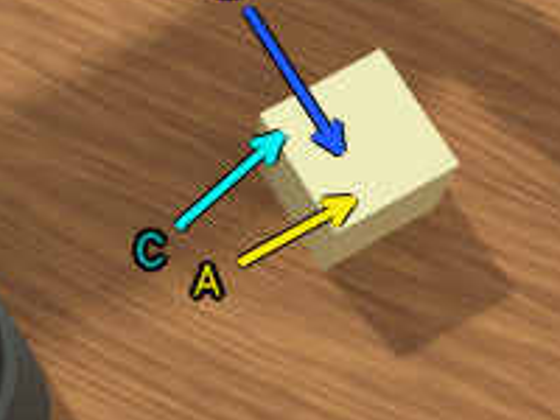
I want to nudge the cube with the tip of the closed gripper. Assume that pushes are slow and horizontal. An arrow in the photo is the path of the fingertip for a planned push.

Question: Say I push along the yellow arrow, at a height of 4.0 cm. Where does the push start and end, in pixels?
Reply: From [242, 261] to [350, 201]

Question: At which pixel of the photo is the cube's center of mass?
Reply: [351, 162]

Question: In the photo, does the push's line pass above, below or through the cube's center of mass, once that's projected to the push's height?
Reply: Below it

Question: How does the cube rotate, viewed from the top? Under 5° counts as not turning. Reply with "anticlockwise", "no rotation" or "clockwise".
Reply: anticlockwise
